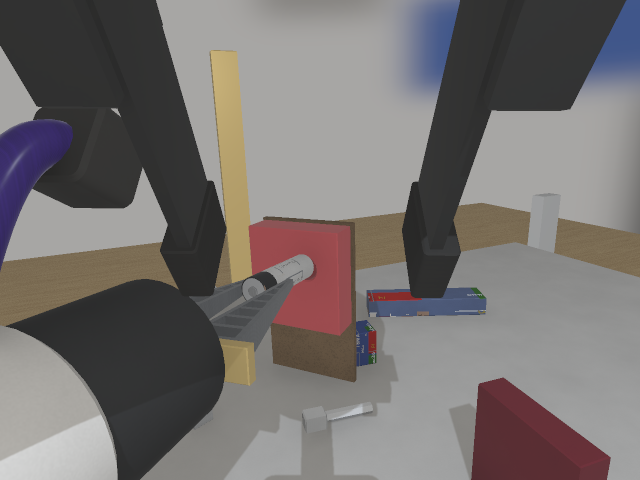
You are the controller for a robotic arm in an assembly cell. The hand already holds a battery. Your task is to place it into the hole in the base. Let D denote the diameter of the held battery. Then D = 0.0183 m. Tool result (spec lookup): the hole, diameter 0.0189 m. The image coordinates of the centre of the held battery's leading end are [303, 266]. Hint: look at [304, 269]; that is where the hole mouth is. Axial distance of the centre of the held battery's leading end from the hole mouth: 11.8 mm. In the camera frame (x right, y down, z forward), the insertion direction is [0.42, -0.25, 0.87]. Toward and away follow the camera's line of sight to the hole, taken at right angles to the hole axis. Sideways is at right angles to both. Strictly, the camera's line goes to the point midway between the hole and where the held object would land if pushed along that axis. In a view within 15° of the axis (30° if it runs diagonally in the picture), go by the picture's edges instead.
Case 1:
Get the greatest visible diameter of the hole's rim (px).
24
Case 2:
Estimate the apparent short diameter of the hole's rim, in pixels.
20
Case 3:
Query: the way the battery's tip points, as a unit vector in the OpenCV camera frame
[0.42, -0.19, 0.89]
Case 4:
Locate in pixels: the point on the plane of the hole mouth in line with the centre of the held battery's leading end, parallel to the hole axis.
[310, 261]
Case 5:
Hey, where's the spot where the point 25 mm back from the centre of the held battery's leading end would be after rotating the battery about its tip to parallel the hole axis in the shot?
[286, 276]
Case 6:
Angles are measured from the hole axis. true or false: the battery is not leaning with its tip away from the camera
false
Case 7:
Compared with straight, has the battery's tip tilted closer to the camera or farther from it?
Farther from the camera.
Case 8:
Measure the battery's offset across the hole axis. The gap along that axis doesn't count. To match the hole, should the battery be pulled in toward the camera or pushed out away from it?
Pushed out
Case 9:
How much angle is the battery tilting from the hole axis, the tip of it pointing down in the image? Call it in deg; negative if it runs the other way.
+3
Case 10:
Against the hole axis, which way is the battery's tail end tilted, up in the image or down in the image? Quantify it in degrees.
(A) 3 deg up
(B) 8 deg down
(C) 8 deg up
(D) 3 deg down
A
